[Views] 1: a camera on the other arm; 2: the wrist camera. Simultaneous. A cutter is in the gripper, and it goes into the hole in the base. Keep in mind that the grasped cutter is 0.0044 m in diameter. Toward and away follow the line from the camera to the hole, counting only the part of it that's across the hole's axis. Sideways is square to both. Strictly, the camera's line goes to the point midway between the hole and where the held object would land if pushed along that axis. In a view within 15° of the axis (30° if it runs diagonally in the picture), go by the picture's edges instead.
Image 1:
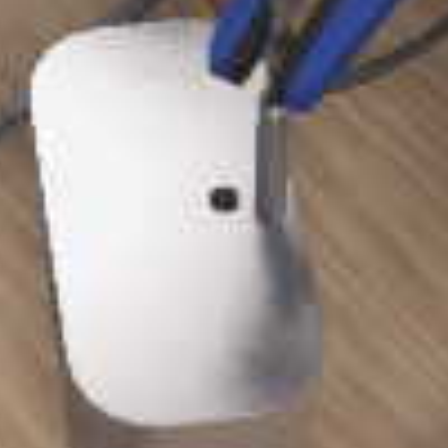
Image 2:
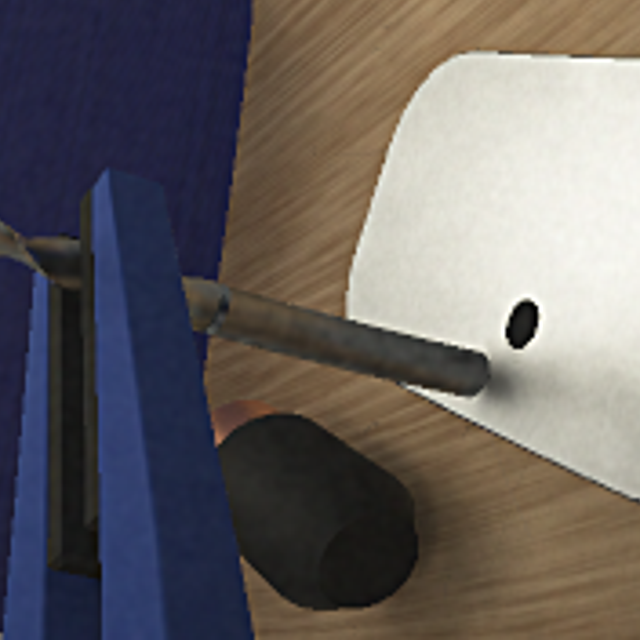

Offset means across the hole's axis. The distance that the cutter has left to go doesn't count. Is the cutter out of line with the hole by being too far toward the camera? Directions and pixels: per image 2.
No
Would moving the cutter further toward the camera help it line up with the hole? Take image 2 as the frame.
Yes
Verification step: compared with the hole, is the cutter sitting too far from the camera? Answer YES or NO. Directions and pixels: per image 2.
YES
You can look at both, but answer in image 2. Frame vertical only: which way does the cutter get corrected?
Toward the top
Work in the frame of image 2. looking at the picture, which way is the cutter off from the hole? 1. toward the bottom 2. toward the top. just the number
1
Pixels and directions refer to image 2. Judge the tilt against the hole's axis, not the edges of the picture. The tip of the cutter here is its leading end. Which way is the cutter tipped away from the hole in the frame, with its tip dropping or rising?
dropping
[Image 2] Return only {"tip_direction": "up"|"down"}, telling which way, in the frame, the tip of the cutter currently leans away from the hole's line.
{"tip_direction": "down"}
